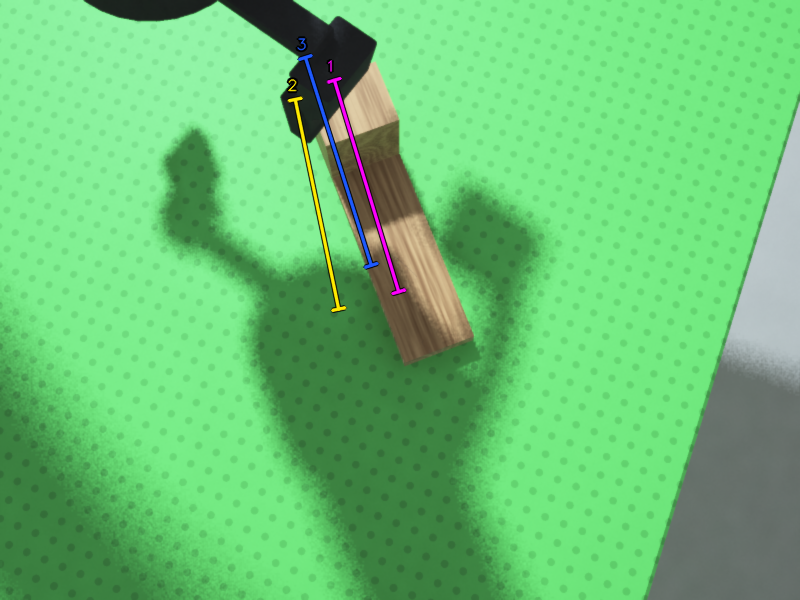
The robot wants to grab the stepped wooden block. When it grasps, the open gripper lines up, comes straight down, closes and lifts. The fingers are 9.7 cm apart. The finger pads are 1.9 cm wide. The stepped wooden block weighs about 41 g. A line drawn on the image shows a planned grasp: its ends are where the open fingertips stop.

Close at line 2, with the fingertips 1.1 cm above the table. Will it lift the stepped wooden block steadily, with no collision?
No
